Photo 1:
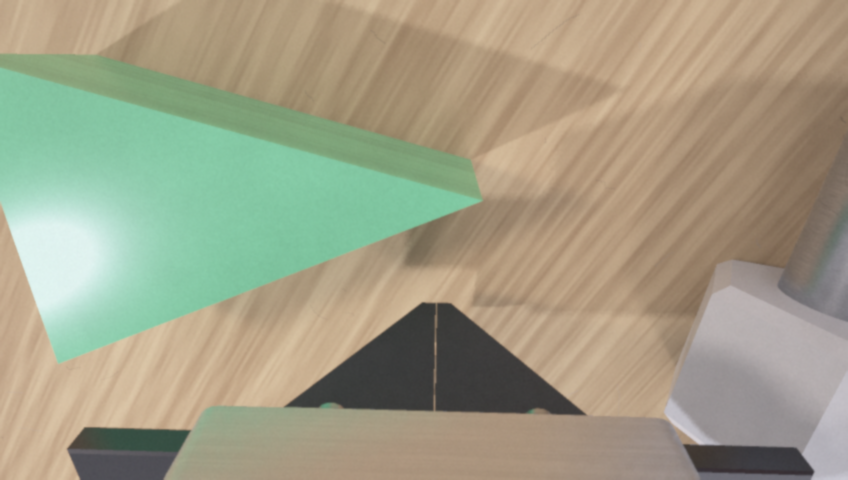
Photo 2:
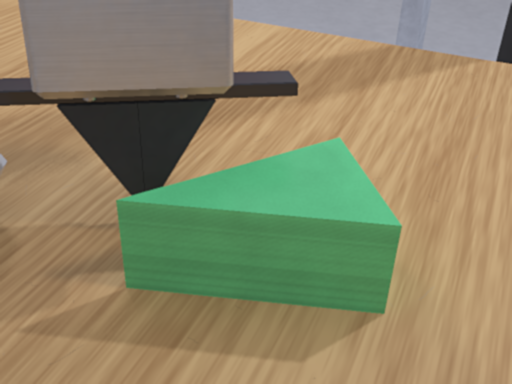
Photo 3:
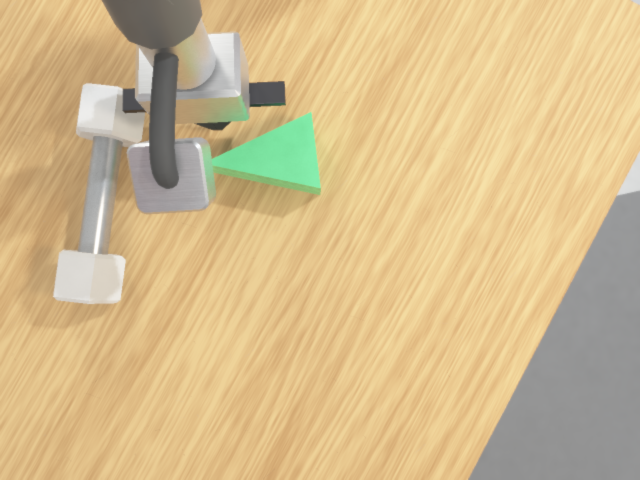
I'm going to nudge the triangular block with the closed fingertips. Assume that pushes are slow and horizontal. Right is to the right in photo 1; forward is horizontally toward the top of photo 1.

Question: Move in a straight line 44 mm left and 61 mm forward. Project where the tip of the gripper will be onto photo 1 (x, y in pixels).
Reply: [250, 93]

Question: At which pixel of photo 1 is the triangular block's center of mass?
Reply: [207, 191]

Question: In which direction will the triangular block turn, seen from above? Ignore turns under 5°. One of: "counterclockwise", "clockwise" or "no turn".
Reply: counterclockwise
